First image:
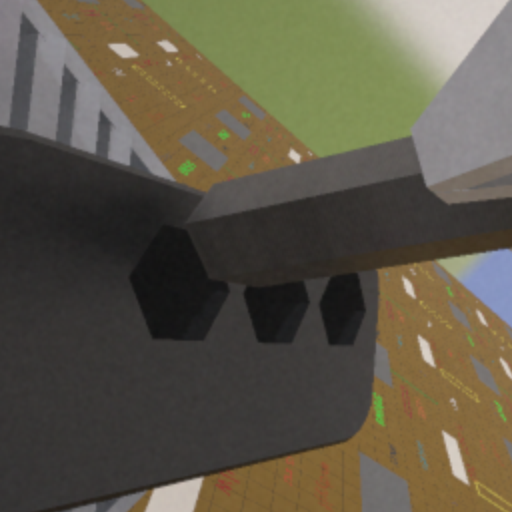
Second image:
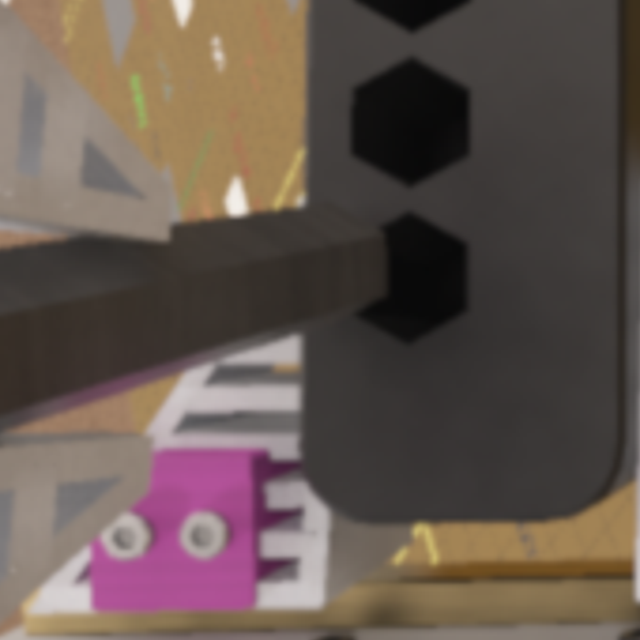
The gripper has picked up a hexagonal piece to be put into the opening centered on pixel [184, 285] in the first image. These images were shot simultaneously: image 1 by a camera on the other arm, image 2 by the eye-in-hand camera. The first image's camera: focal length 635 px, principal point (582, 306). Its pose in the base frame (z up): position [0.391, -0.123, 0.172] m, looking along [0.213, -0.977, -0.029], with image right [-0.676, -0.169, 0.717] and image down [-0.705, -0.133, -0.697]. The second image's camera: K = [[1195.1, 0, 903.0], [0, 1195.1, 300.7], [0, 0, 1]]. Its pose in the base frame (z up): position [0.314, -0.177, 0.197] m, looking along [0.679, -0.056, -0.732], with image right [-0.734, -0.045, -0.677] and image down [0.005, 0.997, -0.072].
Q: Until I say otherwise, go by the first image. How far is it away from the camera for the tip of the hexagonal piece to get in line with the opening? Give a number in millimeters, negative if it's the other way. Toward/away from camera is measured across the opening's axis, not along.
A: -2.0
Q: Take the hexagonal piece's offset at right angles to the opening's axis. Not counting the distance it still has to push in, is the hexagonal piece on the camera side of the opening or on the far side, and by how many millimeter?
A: On the far side, 2.0 mm.
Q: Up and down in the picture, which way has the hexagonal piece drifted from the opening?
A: Up
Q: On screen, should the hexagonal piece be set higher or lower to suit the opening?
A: lower
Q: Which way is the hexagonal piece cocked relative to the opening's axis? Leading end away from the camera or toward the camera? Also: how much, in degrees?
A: Away, 11 deg
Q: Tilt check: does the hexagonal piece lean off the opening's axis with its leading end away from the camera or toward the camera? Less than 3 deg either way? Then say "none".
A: Away
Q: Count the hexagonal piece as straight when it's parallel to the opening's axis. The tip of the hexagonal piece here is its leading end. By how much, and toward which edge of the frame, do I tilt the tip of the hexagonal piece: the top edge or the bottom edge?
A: 8° toward the top edge
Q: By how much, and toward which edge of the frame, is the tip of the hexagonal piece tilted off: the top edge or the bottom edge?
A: 8° toward the bottom edge
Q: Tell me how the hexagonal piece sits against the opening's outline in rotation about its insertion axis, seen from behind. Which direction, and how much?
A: Clockwise, 3 degrees
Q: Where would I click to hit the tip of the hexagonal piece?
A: (236, 237)
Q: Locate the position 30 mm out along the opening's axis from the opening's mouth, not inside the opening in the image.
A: (437, 292)
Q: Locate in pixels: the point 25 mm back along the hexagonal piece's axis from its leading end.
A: (420, 200)
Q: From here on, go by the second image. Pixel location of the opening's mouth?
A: (409, 277)
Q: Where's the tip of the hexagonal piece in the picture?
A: (333, 262)
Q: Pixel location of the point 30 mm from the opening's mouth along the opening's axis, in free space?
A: (279, 250)
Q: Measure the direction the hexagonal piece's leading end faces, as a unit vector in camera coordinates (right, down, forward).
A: [0.05, -0.16, 0.99]
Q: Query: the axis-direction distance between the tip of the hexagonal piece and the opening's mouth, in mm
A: 5.0 mm
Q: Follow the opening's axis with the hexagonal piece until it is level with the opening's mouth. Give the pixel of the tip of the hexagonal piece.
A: (353, 266)
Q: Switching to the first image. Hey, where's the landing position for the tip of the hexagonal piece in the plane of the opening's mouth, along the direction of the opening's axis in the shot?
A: (197, 236)
